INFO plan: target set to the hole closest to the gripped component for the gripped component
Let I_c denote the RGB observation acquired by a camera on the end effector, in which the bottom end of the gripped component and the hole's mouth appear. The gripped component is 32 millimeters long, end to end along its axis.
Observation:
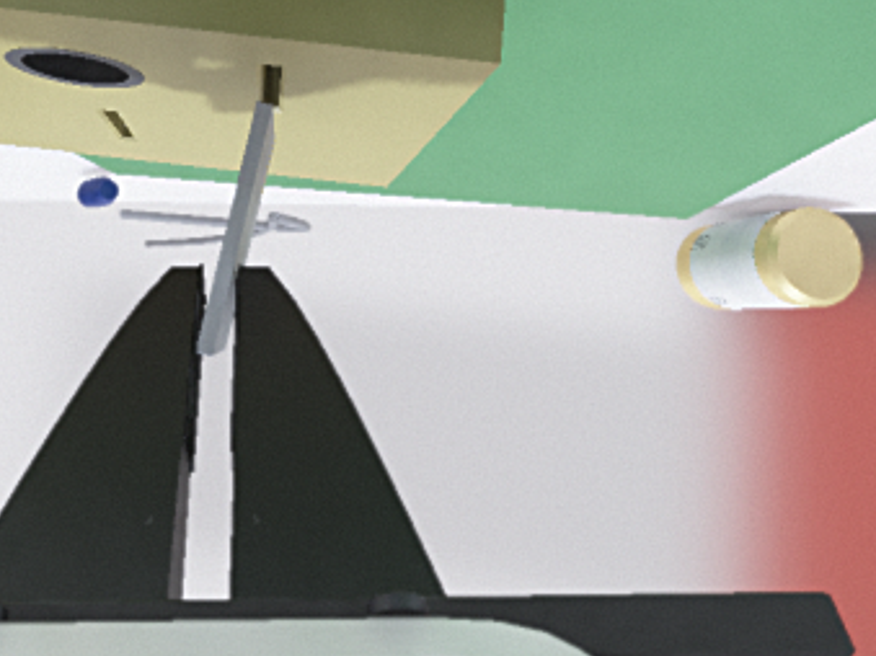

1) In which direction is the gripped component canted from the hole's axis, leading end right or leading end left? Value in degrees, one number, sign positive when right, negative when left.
7
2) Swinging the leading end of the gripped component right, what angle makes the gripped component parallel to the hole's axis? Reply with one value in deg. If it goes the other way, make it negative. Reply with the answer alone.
-7
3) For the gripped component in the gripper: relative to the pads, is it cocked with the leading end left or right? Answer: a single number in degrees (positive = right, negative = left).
13
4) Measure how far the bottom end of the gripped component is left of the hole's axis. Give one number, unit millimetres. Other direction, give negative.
0.0
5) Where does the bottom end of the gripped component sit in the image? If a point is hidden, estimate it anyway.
(267, 122)
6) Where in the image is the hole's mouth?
(270, 90)
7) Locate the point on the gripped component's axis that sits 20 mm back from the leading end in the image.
(233, 264)
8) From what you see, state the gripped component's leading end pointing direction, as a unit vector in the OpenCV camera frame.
[0.23, -0.96, 0.15]
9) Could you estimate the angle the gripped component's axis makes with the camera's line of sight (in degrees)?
78
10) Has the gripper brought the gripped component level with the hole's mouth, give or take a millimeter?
no
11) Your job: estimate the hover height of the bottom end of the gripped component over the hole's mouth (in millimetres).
4.6
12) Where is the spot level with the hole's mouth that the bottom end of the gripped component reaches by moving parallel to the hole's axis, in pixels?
(270, 90)
